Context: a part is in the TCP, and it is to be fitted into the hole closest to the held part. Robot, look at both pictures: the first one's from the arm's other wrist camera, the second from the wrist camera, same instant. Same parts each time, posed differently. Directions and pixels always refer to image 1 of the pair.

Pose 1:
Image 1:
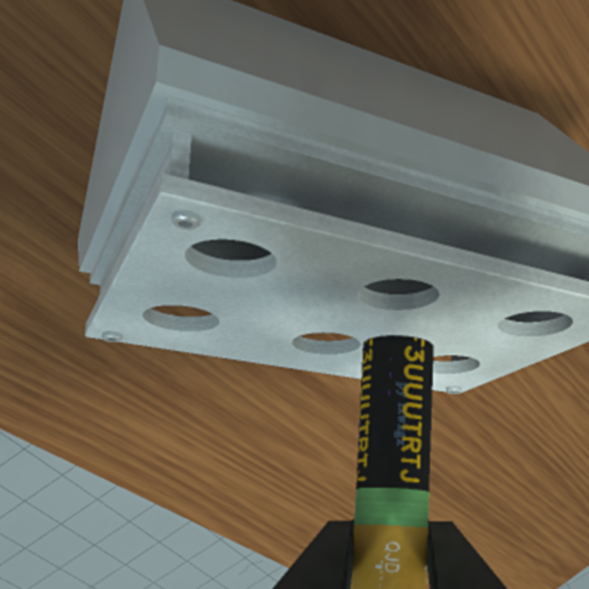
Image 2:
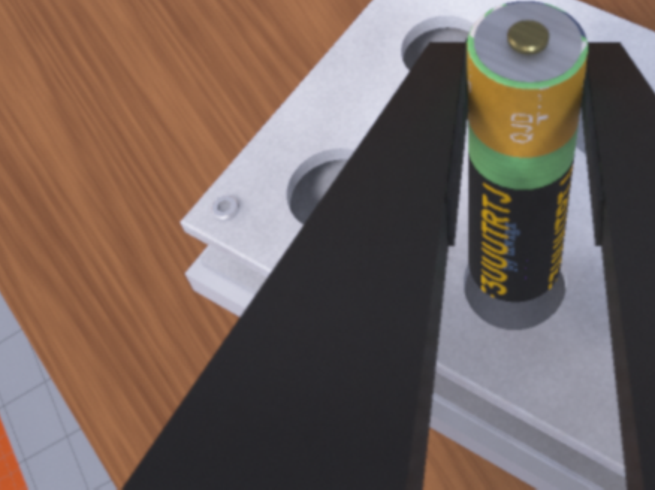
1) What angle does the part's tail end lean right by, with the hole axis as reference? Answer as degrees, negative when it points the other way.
-2

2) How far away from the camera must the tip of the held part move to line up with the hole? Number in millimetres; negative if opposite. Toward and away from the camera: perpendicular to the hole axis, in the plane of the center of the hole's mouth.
+2

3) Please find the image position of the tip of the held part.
(398, 343)

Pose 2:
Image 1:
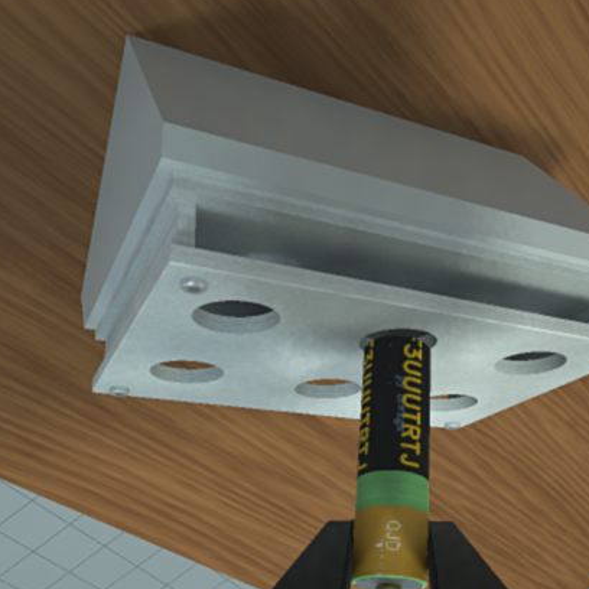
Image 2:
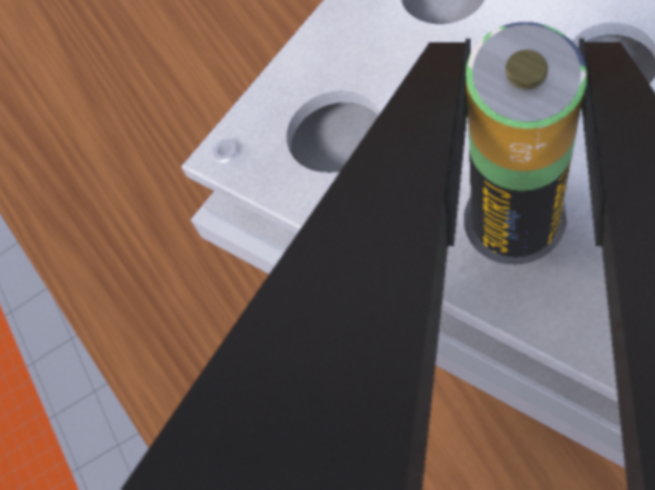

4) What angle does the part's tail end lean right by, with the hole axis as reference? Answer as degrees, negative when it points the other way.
-4

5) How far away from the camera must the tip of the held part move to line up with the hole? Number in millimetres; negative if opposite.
+1

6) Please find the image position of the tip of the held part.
(397, 350)
